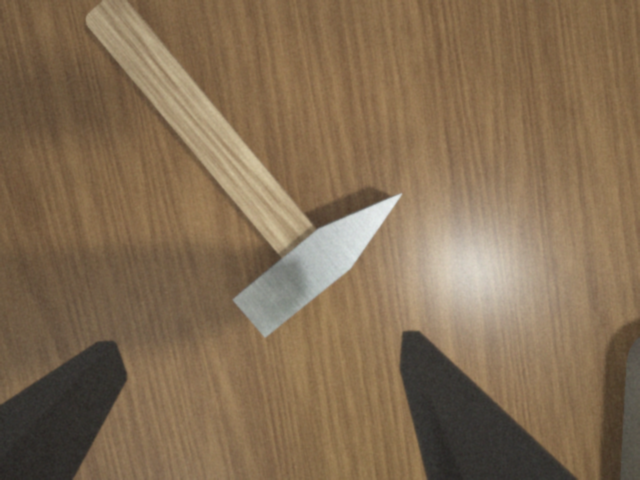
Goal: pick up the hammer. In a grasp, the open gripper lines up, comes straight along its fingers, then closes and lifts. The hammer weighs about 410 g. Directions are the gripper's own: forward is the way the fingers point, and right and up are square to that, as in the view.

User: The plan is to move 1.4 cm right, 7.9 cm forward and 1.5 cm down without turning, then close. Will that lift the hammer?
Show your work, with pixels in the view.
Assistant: Open fingertips: (231, 272) and (392, 266)
Their height above the table: 1.0 cm
Way in: clear.
The fingers overlap it by 1.8 cm from their tips.
Width at the pads: 5.7 cm
Once gripped, the pads press on it head-on.
Weight: about 410 g
Center of mass: (300, 253)
The pads can hold that.
Answer: Yes.

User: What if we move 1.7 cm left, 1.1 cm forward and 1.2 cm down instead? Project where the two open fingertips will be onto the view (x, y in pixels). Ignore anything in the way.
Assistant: (98, 362) and (342, 354)

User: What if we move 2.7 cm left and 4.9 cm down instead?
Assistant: (85, 463) and (318, 456)

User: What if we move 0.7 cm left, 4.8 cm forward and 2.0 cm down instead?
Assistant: (173, 317) and (360, 311)

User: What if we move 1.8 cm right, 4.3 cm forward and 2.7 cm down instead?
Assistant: (225, 334) and (415, 327)
